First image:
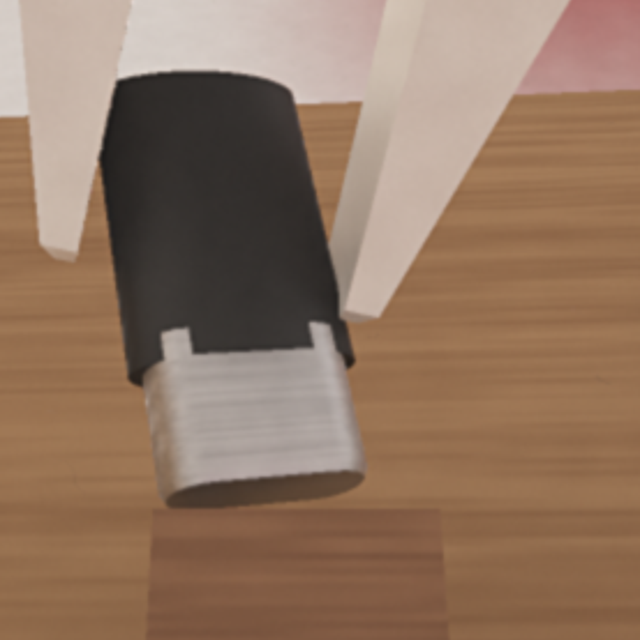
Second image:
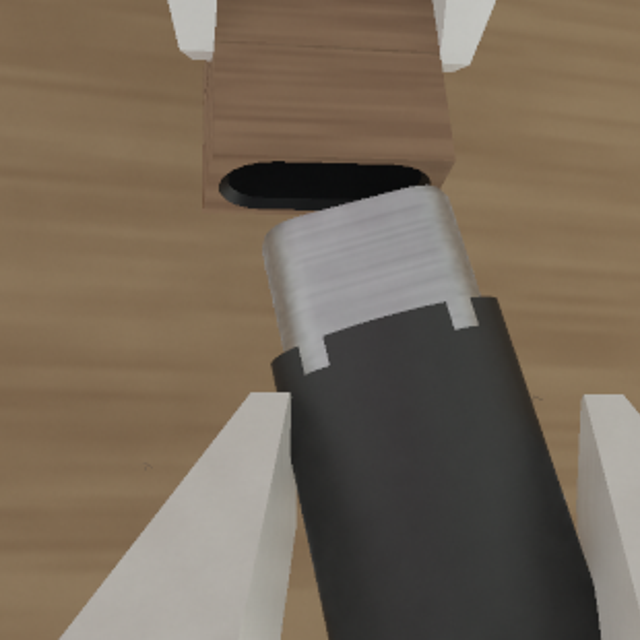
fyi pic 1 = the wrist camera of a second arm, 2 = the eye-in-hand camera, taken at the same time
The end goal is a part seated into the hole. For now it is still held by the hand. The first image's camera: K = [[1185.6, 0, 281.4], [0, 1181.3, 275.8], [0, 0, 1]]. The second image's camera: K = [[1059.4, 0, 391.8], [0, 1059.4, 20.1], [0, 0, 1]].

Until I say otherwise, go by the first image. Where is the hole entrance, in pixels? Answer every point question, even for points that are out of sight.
[295, 530]
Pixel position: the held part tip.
[266, 490]
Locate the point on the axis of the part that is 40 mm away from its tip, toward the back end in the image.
[206, 161]
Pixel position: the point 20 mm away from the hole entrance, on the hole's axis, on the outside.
[294, 345]
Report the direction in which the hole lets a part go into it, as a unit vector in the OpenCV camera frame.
[0.00, 0.88, -0.48]
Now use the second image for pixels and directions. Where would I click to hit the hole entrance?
[326, 187]
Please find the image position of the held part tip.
[354, 217]
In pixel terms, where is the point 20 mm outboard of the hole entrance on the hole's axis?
[337, 363]
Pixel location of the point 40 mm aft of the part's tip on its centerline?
[463, 613]
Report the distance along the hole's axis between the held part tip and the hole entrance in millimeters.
3.9 mm
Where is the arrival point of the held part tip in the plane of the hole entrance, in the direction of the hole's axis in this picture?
[352, 186]
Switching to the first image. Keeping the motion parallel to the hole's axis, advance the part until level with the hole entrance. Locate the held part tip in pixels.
[266, 529]
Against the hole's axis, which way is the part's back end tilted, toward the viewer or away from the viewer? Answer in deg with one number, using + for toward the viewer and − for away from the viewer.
0
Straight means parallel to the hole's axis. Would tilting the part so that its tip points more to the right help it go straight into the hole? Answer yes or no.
no
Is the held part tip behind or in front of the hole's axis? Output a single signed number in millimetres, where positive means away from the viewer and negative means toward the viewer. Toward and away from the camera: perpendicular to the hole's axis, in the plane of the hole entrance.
-0.5
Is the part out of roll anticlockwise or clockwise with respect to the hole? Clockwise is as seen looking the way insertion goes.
Anticlockwise
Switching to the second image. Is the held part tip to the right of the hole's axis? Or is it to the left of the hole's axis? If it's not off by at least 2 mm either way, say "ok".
Right
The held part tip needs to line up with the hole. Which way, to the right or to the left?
Left
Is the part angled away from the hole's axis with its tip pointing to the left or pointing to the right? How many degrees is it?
Left, 10°
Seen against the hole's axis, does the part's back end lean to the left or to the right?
Right
